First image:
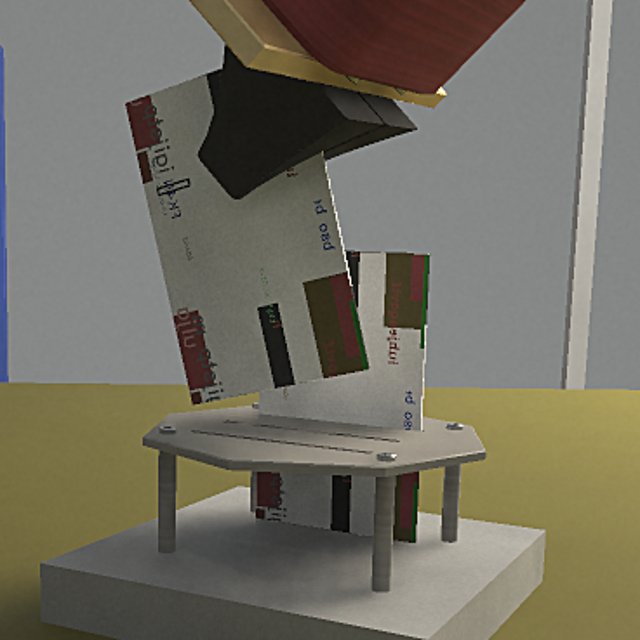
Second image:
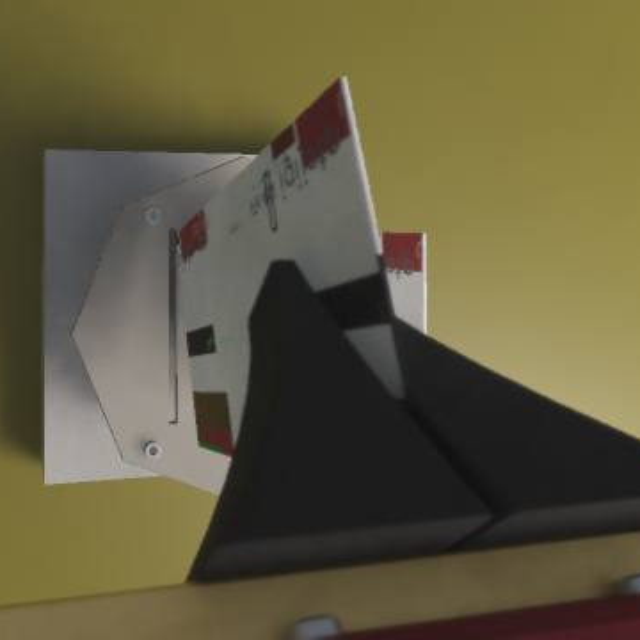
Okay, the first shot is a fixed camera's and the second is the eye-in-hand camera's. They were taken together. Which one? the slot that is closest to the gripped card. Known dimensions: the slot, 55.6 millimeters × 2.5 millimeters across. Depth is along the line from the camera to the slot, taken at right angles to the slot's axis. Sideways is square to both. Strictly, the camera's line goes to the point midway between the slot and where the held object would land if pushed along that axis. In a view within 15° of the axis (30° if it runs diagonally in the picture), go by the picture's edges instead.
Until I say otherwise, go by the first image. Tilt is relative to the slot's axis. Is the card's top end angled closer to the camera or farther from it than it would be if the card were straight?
It's angled farther from the camera.
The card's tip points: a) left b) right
b
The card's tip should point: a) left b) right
a
